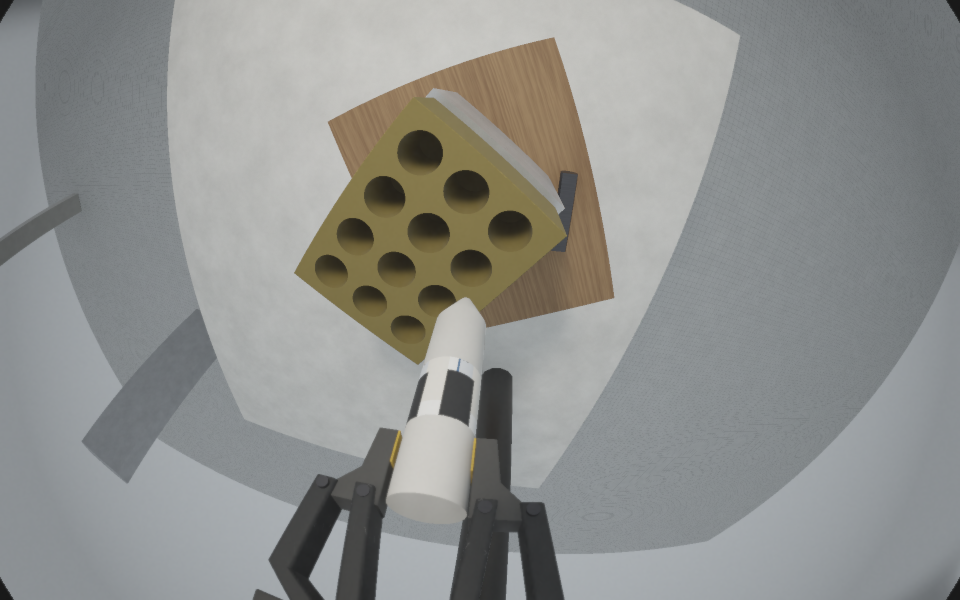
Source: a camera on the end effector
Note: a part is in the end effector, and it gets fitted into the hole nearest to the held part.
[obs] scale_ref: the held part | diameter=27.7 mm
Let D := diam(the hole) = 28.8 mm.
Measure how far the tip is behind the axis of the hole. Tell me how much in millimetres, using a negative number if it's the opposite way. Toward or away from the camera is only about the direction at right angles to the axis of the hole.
4.6
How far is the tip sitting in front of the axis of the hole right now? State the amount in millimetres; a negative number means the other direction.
-4.6
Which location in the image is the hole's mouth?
(471, 268)
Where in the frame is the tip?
(465, 302)
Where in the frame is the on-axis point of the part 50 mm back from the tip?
(454, 358)
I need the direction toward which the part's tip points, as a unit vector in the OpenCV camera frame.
[0.08, -0.54, 0.84]
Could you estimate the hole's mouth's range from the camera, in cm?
23.6 cm
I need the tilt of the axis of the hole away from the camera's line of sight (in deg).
28°
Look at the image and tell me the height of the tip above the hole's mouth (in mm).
34.8 mm
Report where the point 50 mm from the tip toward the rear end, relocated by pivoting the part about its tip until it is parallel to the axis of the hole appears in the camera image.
(454, 358)
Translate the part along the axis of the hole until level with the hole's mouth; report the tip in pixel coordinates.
(471, 274)
